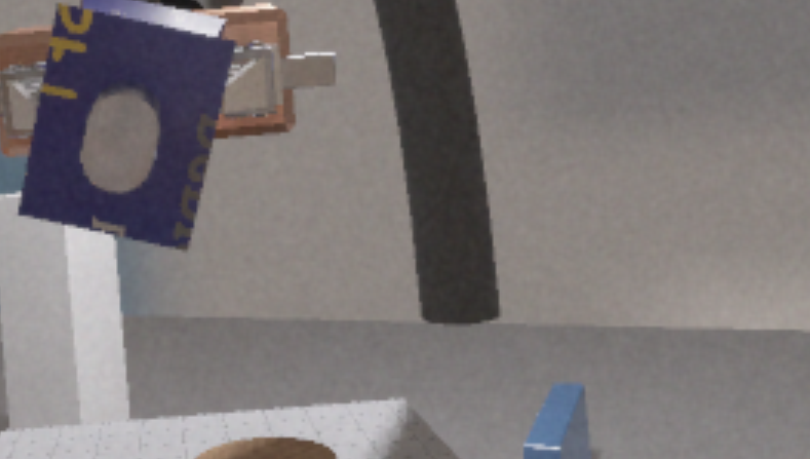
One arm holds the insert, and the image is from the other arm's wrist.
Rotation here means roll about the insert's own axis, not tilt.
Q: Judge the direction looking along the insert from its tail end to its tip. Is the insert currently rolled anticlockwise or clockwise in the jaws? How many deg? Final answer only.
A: 17.6° anticlockwise
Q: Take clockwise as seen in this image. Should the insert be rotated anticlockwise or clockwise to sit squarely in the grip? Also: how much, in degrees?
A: 17.6° anticlockwise
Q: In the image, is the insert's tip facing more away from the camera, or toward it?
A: Toward
